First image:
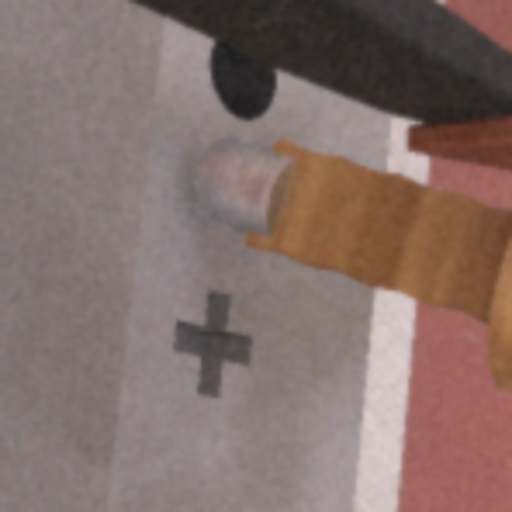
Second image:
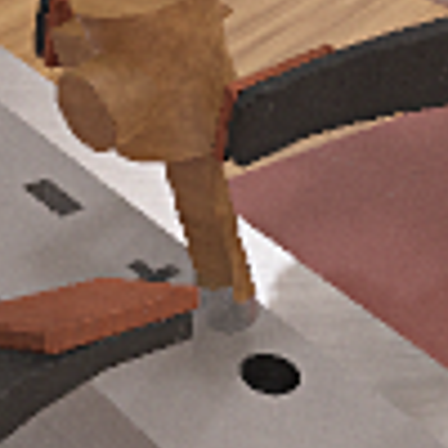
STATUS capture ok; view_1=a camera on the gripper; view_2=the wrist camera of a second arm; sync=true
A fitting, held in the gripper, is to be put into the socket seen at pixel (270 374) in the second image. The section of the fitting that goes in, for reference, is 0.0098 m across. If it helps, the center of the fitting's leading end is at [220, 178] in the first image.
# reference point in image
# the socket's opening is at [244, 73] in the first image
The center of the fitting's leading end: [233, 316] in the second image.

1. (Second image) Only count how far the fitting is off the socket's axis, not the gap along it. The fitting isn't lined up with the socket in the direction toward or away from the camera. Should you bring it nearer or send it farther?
Nearer

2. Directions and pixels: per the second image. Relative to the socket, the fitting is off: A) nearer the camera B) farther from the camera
B
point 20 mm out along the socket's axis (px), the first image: [389, 57]
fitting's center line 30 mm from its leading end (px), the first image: [468, 256]
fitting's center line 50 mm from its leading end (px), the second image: [165, 61]
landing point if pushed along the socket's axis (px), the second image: [232, 324]
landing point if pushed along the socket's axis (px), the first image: [208, 179]

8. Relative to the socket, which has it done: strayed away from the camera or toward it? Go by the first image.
toward

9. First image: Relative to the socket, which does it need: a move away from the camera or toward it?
away
